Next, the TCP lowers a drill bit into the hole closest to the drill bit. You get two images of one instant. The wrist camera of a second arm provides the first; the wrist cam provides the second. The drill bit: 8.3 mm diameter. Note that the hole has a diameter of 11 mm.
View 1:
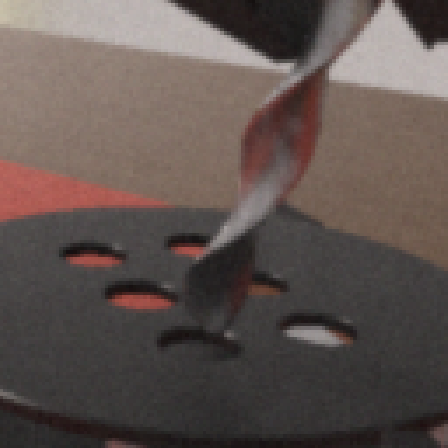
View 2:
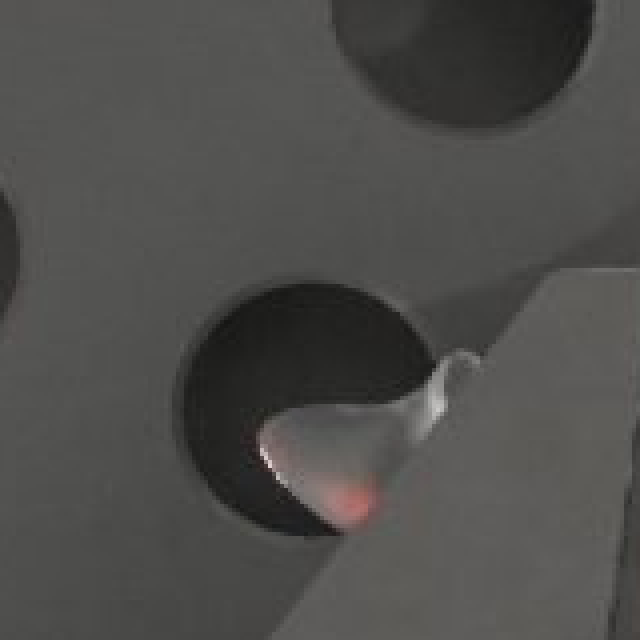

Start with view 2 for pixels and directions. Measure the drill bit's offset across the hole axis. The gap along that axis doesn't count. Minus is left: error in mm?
1.5 mm
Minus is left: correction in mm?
-1.5 mm
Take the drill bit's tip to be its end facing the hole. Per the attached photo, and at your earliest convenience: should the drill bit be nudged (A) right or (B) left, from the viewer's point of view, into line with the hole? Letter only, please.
B
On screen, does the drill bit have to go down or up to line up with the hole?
Up
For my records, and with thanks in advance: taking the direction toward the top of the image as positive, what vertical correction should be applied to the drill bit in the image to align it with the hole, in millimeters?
+1.7 mm
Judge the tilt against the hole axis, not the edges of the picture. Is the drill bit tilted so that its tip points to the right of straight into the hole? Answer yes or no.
no
